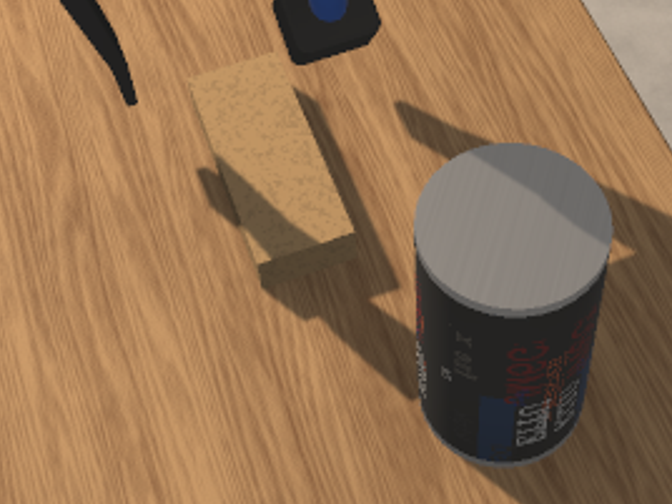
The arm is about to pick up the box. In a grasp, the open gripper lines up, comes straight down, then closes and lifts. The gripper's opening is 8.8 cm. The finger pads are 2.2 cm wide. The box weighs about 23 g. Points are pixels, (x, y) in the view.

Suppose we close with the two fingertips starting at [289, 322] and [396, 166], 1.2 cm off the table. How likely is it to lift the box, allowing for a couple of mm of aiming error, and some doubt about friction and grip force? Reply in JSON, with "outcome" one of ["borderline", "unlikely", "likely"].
{"outcome": "unlikely"}
